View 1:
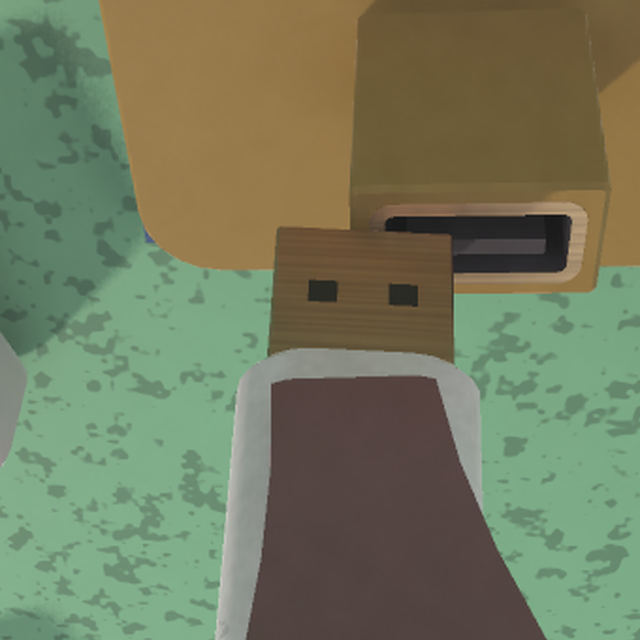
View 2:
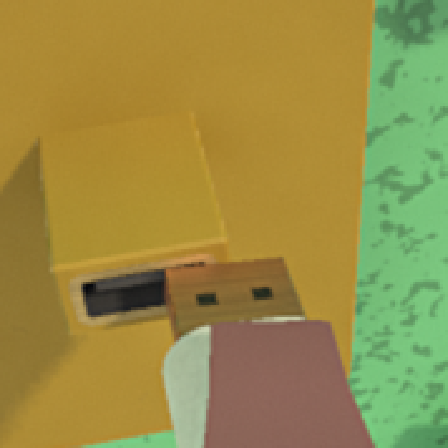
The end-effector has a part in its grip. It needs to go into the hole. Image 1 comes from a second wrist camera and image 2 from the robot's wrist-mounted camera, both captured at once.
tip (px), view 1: x=362, y=250
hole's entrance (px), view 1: x=476, y=244
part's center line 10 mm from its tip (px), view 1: x=359, y=366
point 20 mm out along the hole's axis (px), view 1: x=486, y=466
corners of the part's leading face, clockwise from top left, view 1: x=276, y=223, x=453, y=232, x=445, y=275, x=276, y=267
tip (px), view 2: x=224, y=280
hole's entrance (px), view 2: x=146, y=290
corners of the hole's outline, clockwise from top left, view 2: x=78, y=282, x=206, y=260, x=210, y=297, x=87, y=319
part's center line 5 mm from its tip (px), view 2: x=233, y=310
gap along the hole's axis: 0 mm
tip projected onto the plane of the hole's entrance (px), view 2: x=223, y=276
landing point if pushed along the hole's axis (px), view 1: x=363, y=245
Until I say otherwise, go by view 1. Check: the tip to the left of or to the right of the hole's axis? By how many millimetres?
left, 8 mm
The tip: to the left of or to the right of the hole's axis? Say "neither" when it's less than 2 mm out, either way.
left
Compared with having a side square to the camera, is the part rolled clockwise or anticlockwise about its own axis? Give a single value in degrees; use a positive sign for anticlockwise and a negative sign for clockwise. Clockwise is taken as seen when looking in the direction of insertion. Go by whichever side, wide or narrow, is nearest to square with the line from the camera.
-2
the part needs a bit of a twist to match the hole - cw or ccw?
ccw
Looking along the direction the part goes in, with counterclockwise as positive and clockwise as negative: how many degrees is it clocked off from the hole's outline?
-5°
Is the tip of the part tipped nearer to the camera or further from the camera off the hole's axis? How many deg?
nearer, 8°
